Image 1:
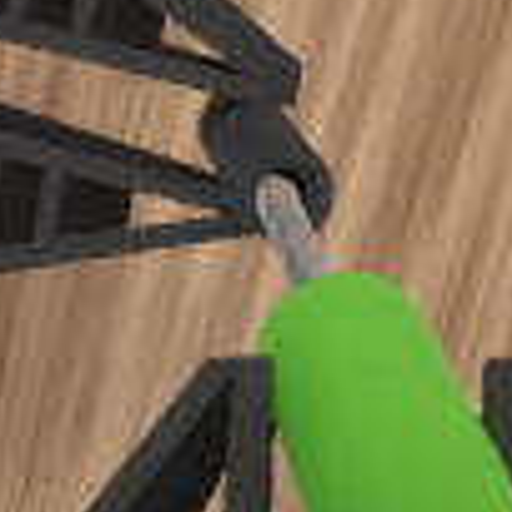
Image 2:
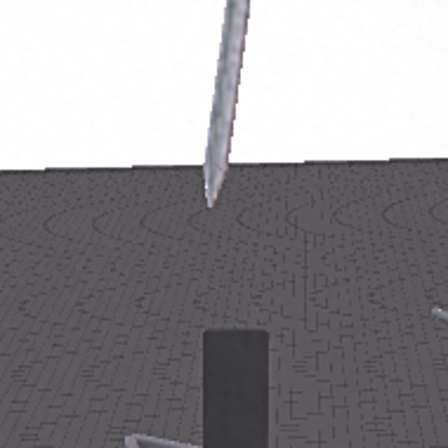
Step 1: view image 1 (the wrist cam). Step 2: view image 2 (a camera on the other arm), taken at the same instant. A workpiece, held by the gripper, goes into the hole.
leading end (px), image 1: [267, 177]
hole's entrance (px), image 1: [285, 194]
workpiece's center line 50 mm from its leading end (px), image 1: [396, 475]
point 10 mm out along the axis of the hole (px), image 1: [301, 217]
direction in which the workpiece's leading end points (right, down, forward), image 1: [-0.18, -0.44, 0.88]
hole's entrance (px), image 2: [235, 329]
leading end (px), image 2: [210, 207]
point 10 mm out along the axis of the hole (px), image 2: [235, 239]
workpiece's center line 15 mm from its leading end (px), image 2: [229, 66]
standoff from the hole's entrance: 13.0 mm
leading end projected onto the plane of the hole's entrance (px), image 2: [210, 328]
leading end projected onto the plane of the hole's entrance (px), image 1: [248, 149]
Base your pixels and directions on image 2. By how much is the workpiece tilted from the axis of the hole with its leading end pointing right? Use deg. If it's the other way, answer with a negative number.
-8
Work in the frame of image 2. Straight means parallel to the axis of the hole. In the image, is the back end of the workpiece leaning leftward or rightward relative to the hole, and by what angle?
Rightward, 8°
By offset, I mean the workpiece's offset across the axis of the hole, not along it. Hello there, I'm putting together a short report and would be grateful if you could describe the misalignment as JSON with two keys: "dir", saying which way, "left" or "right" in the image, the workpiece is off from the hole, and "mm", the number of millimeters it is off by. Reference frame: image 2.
{"dir": "left", "mm": 2.8}
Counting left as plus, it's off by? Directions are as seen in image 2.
2.8 mm
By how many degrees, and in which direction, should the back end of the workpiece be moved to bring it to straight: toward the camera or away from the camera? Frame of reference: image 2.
3°, toward the camera
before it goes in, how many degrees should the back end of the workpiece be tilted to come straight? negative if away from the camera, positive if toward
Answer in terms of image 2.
+3°
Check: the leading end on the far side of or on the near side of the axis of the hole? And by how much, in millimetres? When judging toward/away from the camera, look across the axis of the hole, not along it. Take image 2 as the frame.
near side, 3.3 mm
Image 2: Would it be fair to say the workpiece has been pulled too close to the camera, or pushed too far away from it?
pulled
